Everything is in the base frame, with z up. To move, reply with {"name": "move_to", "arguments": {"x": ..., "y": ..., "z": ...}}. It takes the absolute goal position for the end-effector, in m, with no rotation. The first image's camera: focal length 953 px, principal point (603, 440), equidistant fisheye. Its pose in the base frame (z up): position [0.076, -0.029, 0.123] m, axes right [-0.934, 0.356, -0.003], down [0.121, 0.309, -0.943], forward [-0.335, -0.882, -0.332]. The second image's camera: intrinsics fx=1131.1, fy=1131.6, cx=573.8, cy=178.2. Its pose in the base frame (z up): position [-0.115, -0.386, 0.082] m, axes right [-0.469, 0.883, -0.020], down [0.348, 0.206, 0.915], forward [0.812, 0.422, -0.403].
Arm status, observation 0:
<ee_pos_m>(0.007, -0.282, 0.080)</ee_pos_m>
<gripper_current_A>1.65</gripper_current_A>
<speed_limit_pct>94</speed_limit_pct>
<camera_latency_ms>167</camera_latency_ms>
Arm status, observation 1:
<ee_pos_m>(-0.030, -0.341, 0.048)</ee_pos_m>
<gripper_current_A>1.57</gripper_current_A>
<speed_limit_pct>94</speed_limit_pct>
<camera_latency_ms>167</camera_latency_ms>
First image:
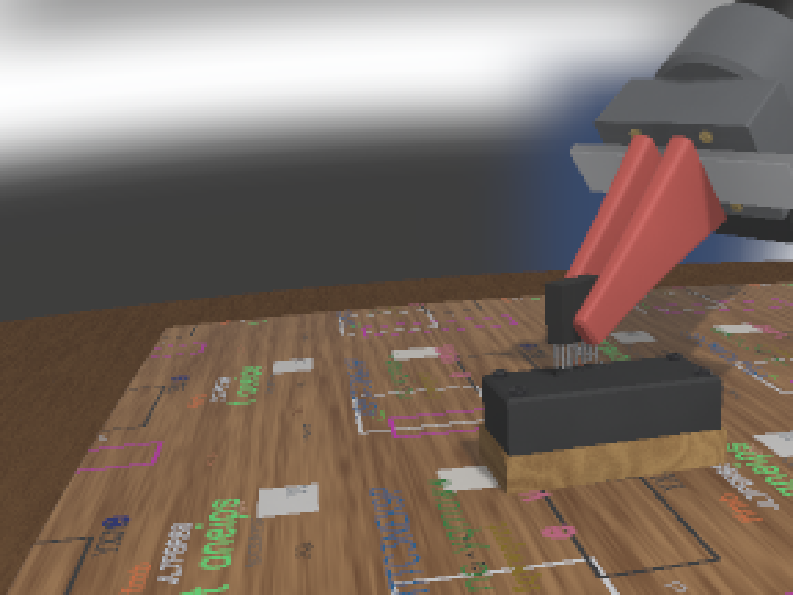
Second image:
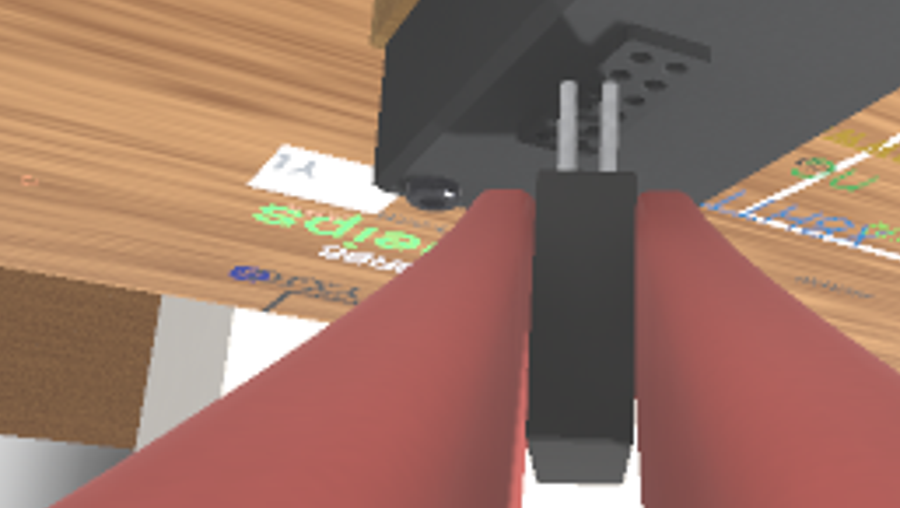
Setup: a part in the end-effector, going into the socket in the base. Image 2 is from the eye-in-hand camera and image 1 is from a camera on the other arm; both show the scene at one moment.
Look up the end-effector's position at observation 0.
(0.007, -0.282, 0.080)

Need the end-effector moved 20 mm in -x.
{"name": "move_to", "arguments": {"x": -0.050, "y": -0.341, "z": 0.048}}

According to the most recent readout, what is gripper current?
1.57 A
